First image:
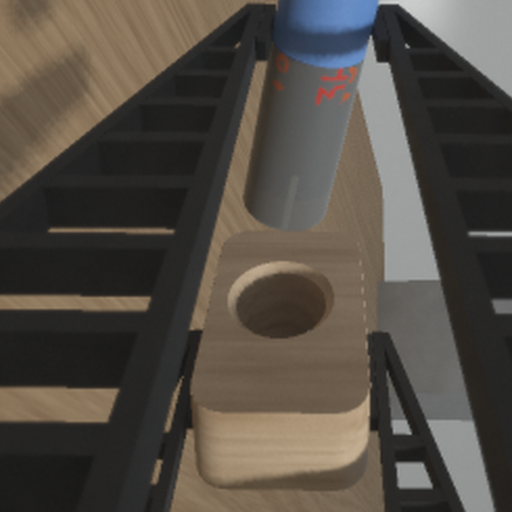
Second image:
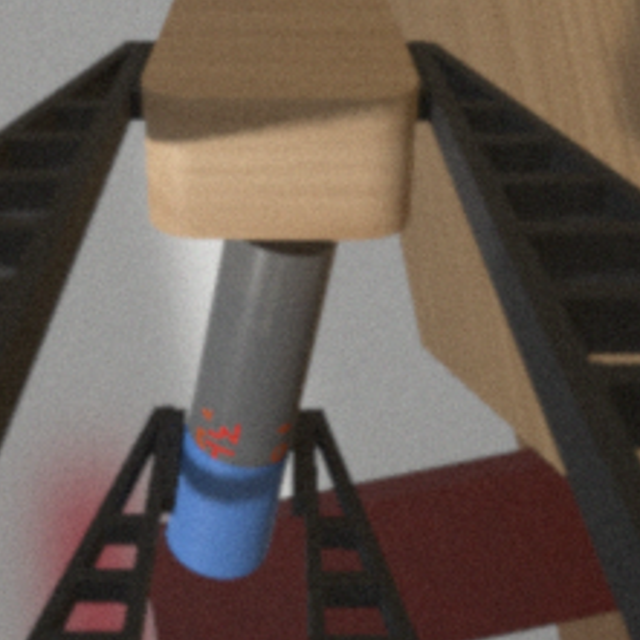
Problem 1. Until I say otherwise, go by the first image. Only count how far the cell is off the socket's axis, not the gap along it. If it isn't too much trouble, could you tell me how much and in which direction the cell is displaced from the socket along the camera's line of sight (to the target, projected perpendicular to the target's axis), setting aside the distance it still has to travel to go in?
7.8 mm away from the camera
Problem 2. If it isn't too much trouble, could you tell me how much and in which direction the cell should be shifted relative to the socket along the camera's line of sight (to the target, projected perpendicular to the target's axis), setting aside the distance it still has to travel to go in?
7.8 mm toward the camera
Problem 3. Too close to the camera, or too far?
Too far.
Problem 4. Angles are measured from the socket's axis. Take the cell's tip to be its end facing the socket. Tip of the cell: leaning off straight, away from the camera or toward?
Away
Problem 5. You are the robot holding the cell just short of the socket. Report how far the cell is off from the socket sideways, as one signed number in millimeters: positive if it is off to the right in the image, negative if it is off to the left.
+1.3 mm
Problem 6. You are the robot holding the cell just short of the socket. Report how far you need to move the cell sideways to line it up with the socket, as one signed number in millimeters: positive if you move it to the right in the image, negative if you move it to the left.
-1.3 mm
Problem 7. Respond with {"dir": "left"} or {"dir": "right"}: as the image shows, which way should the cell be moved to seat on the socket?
{"dir": "left"}
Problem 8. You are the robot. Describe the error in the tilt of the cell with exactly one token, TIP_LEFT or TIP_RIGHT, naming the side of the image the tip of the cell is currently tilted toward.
TIP_LEFT
